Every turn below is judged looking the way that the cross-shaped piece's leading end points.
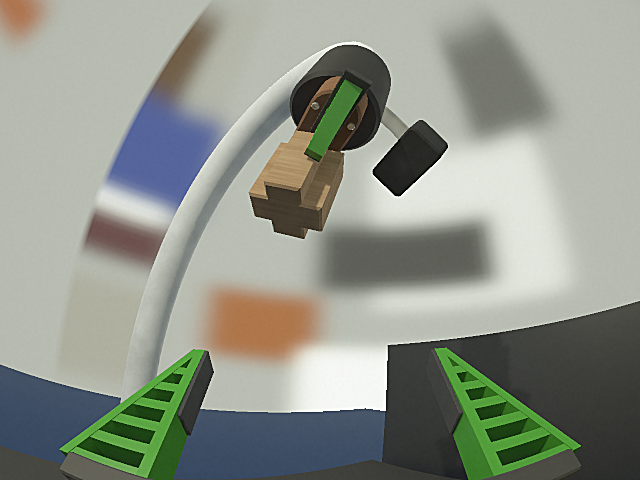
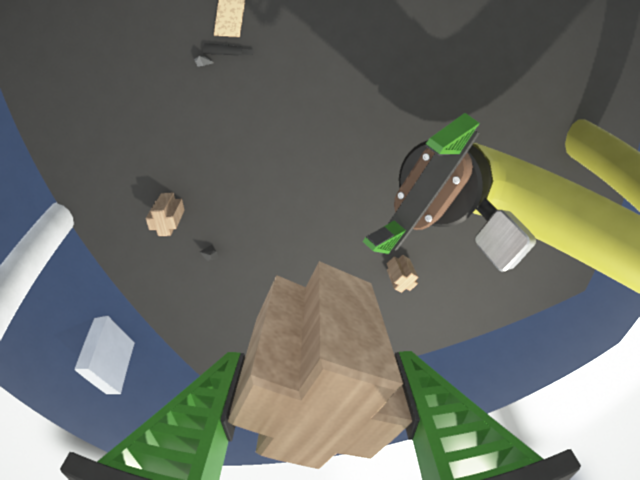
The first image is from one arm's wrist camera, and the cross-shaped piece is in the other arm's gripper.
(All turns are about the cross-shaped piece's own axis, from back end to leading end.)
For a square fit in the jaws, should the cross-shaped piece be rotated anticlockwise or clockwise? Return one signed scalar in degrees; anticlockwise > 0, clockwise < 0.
25.6
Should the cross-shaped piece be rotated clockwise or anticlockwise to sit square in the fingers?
anticlockwise
